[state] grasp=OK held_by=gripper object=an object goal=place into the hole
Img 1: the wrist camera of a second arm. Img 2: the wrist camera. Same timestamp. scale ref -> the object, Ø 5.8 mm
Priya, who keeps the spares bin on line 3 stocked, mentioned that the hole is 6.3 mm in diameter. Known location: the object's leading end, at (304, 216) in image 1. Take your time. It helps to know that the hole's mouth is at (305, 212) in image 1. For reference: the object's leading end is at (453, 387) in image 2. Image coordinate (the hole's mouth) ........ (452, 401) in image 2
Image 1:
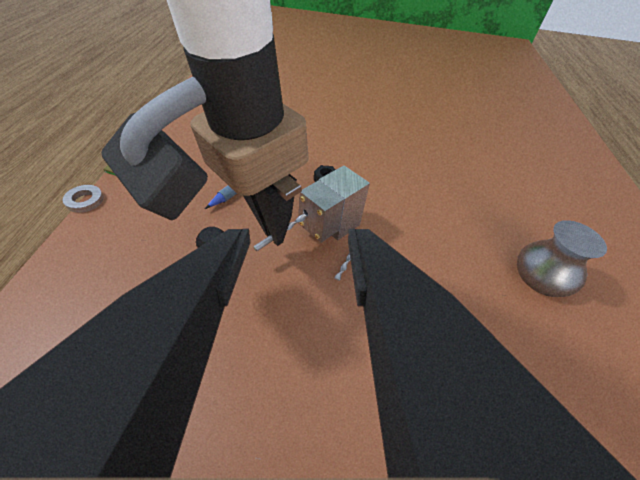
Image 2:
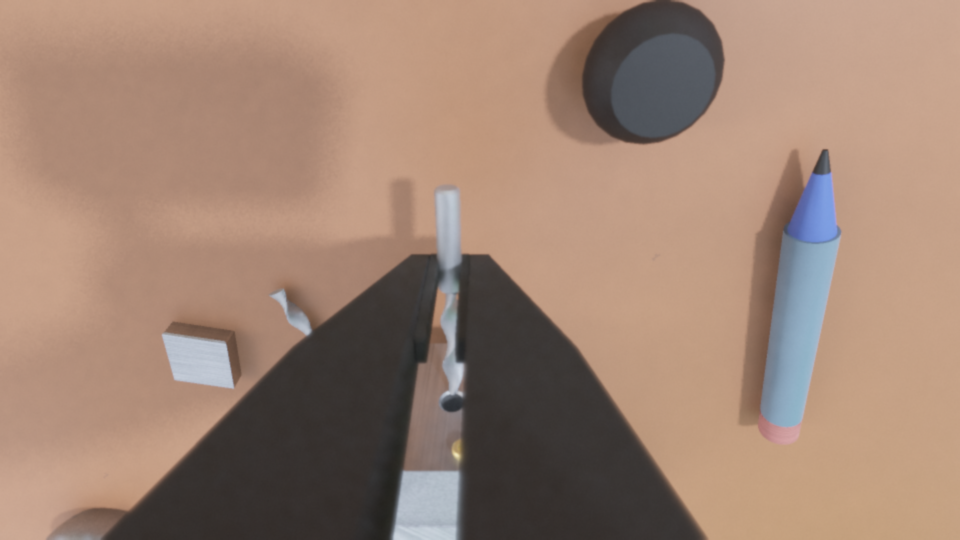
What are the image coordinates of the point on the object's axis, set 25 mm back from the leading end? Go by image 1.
(284, 229)
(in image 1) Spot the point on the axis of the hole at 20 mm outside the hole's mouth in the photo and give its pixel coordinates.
(289, 222)
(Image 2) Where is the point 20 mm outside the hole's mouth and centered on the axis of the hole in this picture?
(445, 348)
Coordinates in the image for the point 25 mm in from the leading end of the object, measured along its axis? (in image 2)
(451, 312)
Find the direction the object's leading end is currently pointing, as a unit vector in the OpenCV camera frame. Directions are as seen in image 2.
[0.00, 0.88, 0.48]
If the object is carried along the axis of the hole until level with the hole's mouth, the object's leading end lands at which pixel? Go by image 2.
(453, 389)
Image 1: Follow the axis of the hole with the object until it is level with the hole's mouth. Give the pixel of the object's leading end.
(305, 216)
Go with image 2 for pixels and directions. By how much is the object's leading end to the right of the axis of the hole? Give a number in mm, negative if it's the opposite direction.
+0.8
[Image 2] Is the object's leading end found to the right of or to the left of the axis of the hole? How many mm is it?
0.8 mm right
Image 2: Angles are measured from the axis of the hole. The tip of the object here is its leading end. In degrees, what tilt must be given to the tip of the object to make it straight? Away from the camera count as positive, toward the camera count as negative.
+6°
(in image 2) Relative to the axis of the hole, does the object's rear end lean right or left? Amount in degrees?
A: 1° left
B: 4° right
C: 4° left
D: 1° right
B
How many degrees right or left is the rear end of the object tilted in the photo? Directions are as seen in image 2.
4° right.
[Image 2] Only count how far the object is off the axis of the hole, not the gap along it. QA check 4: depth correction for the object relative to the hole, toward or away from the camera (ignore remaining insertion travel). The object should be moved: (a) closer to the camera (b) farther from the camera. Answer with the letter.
a
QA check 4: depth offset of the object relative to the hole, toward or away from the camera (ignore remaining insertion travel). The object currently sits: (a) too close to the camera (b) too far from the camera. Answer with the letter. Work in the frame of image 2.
b
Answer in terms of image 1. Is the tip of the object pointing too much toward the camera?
Yes
